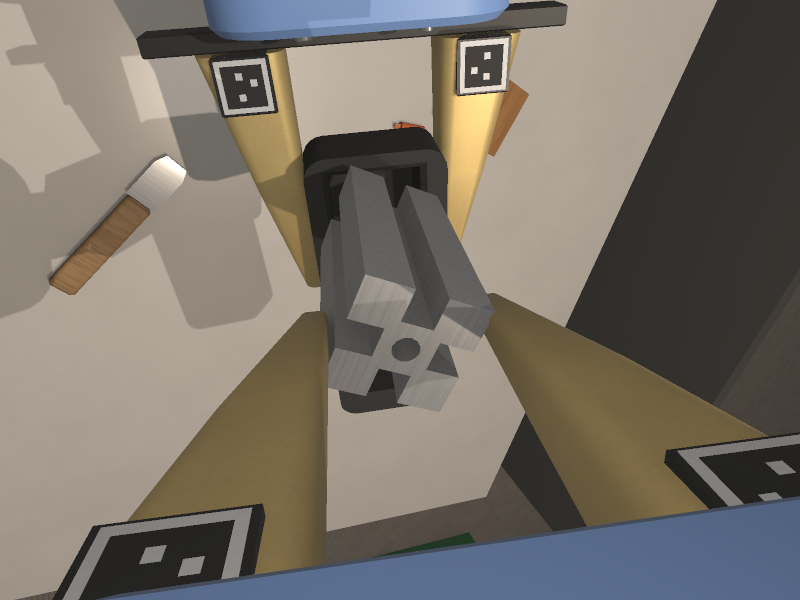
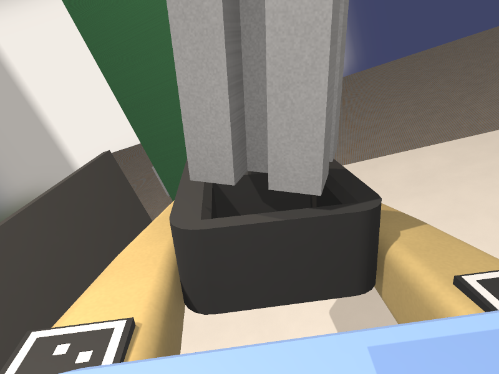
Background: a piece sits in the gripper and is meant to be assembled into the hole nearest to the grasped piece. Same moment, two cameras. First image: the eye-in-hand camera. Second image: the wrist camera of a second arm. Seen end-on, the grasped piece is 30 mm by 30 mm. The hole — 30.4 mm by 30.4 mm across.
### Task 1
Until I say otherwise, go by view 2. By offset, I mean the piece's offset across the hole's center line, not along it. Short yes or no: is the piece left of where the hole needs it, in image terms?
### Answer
No
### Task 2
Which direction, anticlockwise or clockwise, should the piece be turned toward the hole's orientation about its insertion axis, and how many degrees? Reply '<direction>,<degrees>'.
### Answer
anticlockwise,25
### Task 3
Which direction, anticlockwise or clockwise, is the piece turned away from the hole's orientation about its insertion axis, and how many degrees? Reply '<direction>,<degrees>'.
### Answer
clockwise,25
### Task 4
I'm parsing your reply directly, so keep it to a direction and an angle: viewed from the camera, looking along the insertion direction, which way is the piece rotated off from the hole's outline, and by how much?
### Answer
clockwise 25°
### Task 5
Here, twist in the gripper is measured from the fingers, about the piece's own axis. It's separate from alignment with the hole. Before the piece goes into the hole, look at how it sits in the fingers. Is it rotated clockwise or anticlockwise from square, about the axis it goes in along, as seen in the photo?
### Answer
It's rotated clockwise from square.
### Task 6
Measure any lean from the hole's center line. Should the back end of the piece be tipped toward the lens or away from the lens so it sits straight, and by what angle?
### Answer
Away from the lens, 5°
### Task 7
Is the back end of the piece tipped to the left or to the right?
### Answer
right
